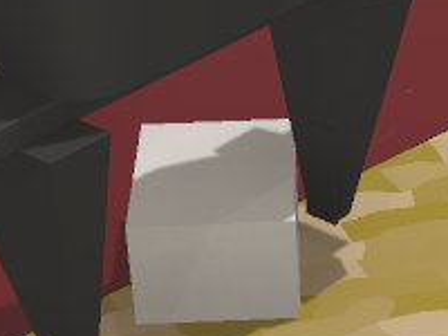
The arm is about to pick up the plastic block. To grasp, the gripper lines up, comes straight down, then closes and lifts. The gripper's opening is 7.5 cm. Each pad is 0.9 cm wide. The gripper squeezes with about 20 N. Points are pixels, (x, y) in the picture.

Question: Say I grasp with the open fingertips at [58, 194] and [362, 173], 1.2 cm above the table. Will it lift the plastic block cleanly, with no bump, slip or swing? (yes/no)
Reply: yes
